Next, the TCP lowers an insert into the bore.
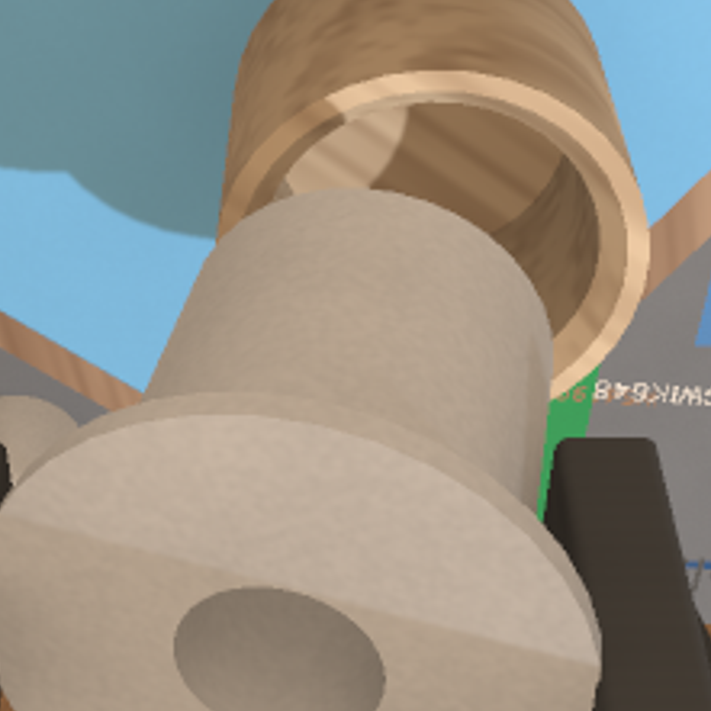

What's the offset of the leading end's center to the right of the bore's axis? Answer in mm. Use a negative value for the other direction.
-5
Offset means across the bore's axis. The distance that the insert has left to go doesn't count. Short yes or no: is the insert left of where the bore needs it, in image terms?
Yes
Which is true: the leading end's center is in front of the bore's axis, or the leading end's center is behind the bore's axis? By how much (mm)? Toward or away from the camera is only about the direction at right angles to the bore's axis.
2 mm in front
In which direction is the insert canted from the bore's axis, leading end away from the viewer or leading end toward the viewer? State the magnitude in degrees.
1 deg away
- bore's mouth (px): x=431, y=265
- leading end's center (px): x=367, y=347
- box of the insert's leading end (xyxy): [188, 189, 553, 488]
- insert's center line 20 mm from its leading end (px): x=317, y=526
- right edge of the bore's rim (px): x=603, y=256
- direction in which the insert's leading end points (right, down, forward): [0.19, -0.55, 0.81]
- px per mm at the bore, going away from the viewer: 10.0
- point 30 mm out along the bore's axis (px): x=452, y=510
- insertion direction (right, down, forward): [0.02, -0.56, 0.83]
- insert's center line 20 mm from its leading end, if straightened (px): x=371, y=530
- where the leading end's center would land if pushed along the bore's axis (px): x=365, y=248
